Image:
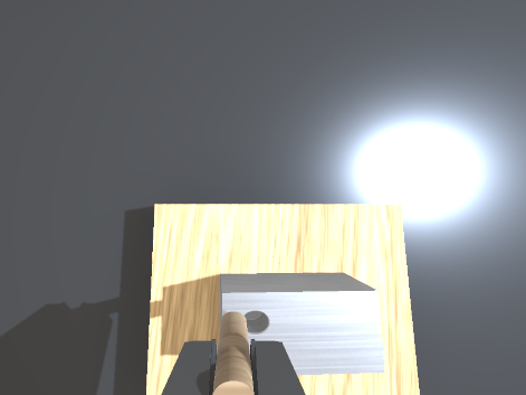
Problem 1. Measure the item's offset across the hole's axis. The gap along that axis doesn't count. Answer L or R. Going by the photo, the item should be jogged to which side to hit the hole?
R
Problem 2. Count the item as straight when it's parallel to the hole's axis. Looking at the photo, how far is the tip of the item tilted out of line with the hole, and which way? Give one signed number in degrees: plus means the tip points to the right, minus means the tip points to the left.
4°
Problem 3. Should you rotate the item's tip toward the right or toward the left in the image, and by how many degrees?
Toward the left, 4°
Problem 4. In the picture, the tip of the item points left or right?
right
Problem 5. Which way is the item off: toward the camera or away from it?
Toward the camera, 4.6 mm.
